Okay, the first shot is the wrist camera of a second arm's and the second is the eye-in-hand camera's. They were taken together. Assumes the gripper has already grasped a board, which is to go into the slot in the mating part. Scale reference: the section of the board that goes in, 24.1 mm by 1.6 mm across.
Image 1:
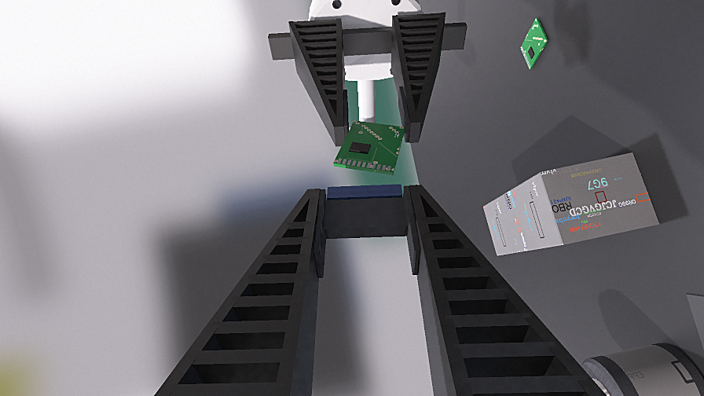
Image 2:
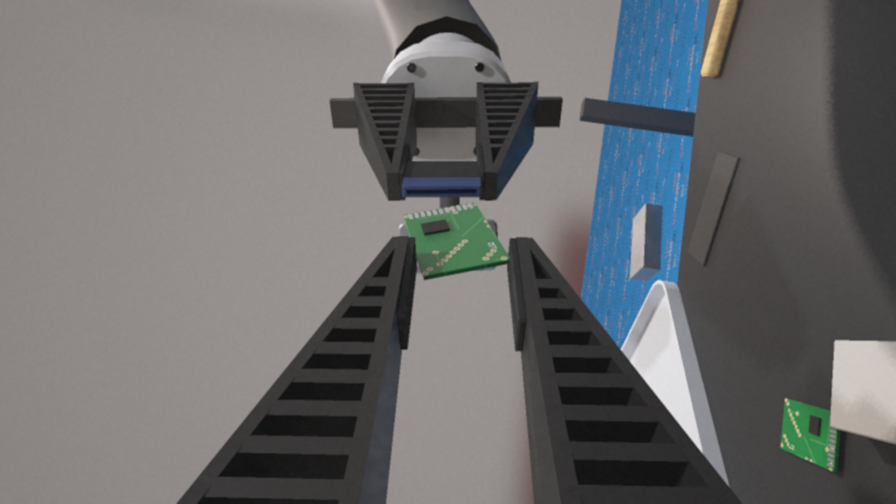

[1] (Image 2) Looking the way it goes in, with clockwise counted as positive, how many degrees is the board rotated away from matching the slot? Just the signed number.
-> -4
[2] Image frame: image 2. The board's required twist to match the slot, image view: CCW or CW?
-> CW
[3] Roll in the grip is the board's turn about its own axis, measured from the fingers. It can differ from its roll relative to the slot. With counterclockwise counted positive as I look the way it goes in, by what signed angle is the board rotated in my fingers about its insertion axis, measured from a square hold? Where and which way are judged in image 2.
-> 4°
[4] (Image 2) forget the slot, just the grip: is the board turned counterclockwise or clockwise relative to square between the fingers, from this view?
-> counterclockwise
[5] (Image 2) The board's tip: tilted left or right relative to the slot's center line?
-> Left
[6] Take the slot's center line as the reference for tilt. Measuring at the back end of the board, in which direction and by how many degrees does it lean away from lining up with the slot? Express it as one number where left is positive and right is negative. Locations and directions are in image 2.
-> -13°
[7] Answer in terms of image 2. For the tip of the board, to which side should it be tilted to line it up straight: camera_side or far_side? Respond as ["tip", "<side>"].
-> ["tip", "camera_side"]
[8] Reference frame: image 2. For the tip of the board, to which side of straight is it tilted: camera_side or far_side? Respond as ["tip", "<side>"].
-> ["tip", "far_side"]
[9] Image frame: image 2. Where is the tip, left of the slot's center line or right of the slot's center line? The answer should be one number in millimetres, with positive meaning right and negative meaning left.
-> 0
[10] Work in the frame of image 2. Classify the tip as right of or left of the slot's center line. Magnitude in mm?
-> 0 mm
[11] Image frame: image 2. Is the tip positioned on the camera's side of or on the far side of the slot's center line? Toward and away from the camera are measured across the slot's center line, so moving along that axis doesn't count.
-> Far side
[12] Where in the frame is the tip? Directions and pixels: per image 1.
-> (362, 169)
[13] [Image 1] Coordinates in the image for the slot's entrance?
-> (364, 189)
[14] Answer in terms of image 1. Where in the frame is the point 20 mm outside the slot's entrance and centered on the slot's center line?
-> (363, 159)
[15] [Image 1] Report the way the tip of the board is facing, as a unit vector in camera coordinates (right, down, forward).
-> [-0.23, 0.61, -0.76]
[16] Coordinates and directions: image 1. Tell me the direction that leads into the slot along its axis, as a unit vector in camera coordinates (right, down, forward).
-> [0.00, 0.63, -0.77]
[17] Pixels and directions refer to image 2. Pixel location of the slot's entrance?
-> (441, 191)
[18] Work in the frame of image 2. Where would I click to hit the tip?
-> (439, 210)
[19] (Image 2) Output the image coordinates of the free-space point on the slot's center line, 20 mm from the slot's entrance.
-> (440, 219)
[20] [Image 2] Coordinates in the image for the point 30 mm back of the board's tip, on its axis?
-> (461, 256)
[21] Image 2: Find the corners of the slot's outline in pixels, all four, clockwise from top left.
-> (406, 189), (476, 189), (476, 194), (406, 194)
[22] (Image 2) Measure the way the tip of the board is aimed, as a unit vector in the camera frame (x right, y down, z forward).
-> [-0.22, -0.50, 0.84]
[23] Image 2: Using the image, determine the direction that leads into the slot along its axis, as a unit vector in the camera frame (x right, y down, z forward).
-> [0.01, -0.53, 0.85]
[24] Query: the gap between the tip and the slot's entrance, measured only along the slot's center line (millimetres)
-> 11 mm
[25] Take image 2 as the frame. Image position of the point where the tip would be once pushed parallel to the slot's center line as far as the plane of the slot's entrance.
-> (440, 196)
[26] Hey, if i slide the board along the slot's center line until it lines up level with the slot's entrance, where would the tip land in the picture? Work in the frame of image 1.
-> (363, 186)
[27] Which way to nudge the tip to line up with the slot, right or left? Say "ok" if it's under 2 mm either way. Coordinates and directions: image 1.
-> ok
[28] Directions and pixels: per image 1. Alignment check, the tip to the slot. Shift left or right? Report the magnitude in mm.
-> 0 mm
